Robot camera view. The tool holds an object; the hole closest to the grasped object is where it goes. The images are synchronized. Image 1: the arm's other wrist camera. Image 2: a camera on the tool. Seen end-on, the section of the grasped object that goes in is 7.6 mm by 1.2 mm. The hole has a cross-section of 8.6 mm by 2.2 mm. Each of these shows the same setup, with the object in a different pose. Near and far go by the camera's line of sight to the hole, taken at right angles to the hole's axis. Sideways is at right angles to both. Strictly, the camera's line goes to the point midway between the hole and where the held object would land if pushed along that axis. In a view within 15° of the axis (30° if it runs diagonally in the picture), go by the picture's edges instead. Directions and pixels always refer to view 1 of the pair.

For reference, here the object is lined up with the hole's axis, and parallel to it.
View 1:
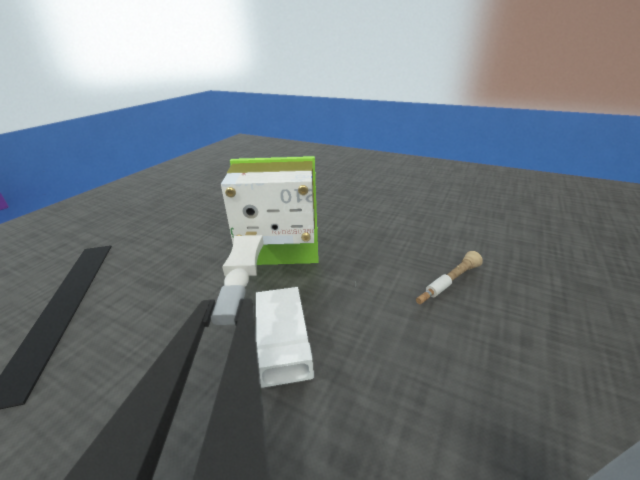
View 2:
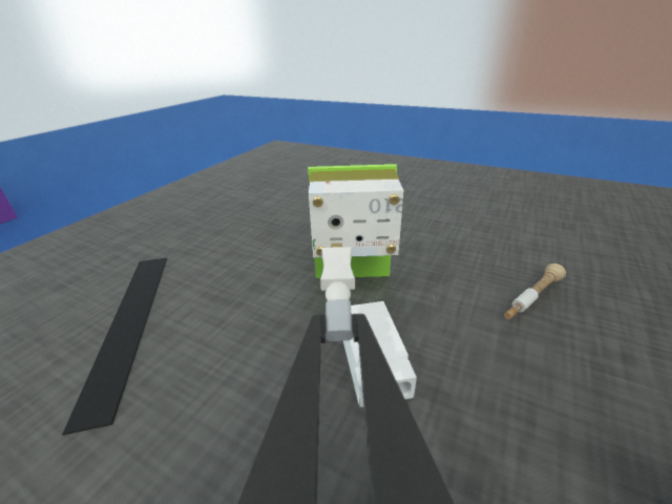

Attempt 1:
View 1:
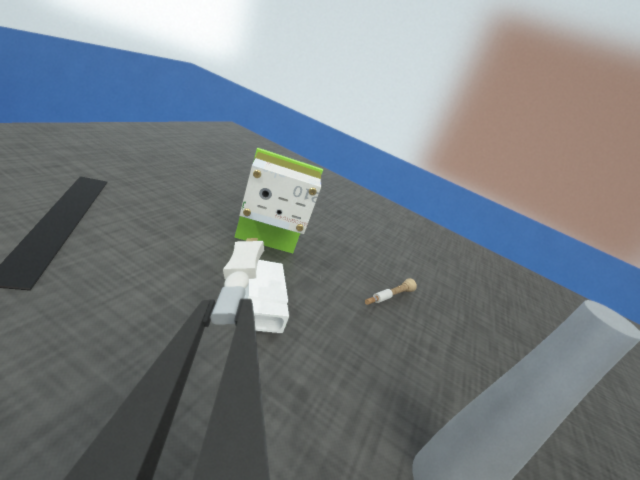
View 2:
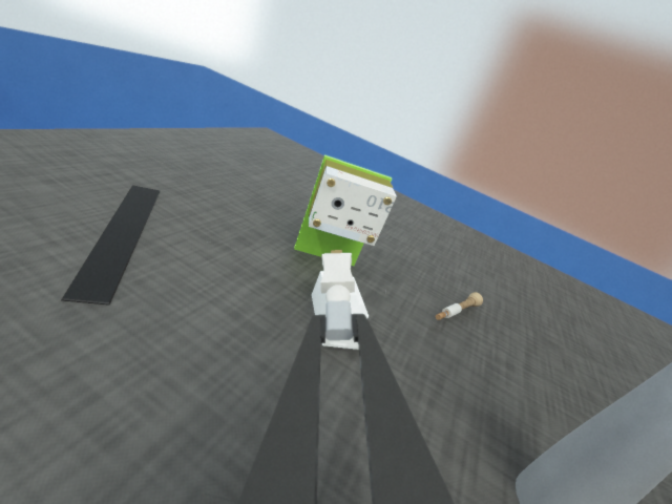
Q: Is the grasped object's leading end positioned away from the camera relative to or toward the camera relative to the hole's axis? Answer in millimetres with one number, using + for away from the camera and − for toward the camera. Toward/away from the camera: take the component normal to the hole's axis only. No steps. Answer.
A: -4

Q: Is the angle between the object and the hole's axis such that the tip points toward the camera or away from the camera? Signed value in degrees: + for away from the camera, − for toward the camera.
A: 1
